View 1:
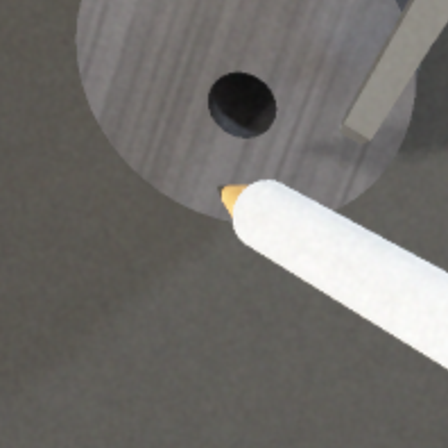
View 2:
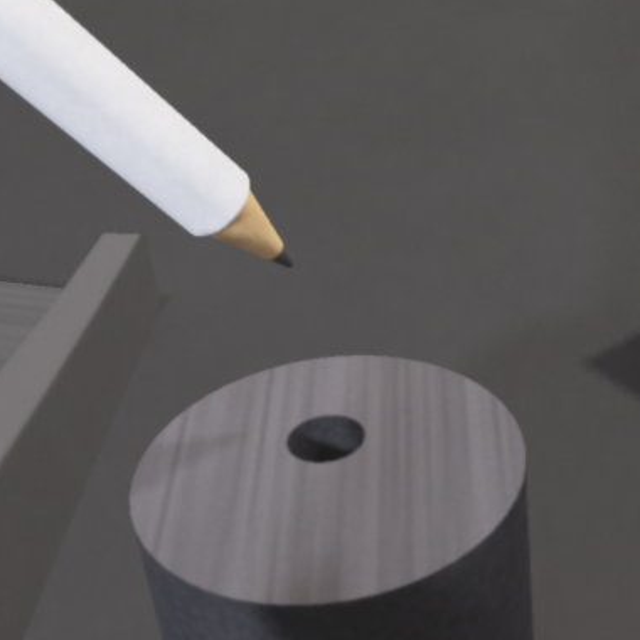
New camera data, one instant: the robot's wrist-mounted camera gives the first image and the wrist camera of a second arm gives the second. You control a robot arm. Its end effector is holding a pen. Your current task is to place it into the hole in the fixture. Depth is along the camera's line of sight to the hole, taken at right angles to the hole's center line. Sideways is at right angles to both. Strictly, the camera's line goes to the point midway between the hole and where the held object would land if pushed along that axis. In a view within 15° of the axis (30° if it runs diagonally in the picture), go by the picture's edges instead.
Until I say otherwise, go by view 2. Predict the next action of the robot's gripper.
Swing the pen's tail end 32 deg right and 15 deg to the far side, pivoting on its leading end. Move the pen 1.1 mm right and 3.3 mm to the near side. Then push it straight in.
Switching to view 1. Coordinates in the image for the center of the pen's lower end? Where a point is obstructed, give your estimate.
(219, 188)
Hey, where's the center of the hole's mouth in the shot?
(242, 105)
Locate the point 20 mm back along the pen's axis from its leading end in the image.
(297, 233)
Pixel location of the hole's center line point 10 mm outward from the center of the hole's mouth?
(230, 130)
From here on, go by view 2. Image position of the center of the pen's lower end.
(291, 264)
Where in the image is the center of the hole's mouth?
(326, 438)
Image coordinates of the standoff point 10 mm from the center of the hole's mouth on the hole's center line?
(315, 367)
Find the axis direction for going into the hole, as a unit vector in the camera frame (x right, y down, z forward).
[0.03, 0.85, 0.53]
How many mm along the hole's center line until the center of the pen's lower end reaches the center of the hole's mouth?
21.7 mm
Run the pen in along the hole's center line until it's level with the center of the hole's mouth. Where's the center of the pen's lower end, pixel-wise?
(314, 423)
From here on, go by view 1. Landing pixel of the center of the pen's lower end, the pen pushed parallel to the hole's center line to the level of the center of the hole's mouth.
(245, 130)
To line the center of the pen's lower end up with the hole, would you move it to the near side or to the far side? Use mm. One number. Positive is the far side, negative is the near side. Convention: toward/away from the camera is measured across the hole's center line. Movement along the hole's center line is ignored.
-3.0
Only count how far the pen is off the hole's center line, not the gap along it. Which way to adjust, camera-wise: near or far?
Near.
